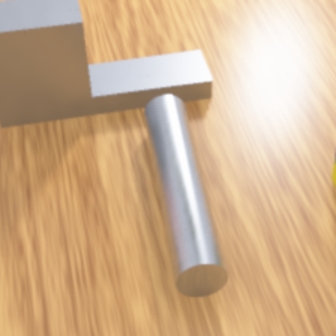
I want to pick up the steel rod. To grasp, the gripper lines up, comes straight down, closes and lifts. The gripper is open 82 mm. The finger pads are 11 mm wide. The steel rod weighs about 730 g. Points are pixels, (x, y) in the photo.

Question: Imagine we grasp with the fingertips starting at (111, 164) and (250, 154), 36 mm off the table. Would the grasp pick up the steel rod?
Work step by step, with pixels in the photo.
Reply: Way in: clear.
Between the pads: nothing. They close 7 mm short of it.
Answer: No
